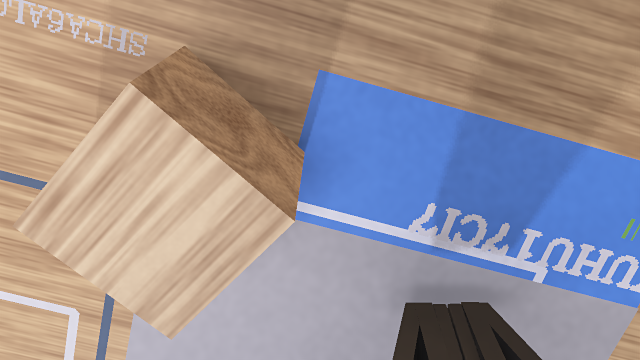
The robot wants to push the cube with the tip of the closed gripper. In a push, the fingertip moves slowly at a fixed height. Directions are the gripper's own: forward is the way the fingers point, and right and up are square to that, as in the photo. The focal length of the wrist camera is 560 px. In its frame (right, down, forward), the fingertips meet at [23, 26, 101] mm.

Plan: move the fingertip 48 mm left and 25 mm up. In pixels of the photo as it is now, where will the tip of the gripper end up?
[163, 204]

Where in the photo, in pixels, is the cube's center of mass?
[178, 184]

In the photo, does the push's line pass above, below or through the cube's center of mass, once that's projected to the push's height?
Below it

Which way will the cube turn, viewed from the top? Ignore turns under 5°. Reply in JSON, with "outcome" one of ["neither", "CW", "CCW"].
{"outcome": "CW"}

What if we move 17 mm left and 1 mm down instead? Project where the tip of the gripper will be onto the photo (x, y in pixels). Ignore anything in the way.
[350, 331]
